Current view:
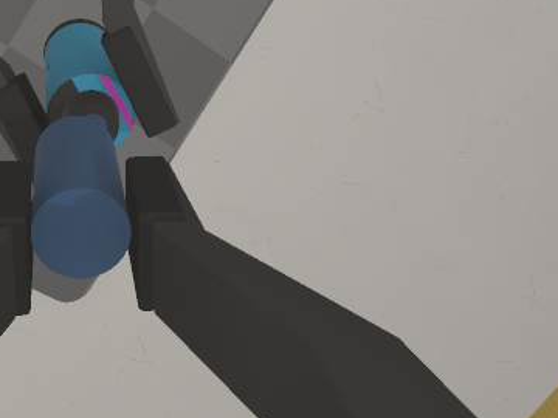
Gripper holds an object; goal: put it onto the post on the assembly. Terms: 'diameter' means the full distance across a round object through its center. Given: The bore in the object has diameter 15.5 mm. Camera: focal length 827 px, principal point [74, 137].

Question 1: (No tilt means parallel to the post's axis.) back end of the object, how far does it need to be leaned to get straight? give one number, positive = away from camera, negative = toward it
+2.4°
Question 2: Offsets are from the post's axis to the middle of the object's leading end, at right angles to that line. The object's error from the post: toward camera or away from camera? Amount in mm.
Away from camera, 1 mm.
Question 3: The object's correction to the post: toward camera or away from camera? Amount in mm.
Toward camera, 1 mm.
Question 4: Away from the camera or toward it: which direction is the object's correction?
Toward the camera.
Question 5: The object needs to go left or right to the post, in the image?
Right
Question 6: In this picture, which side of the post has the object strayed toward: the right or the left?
It has strayed toward the left.
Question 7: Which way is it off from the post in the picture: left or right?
Left
